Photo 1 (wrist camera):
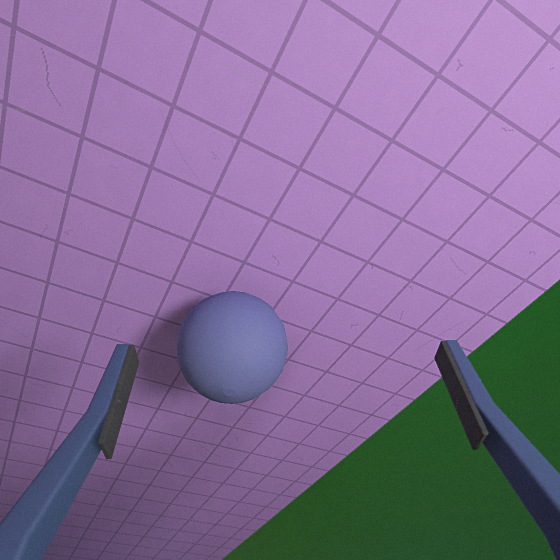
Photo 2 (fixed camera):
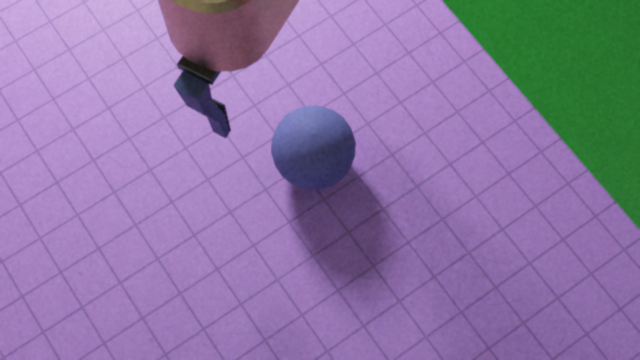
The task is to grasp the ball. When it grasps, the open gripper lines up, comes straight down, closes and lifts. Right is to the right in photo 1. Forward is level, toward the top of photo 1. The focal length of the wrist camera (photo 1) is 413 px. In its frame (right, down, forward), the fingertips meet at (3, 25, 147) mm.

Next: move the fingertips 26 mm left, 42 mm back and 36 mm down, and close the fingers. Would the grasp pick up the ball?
Yes.
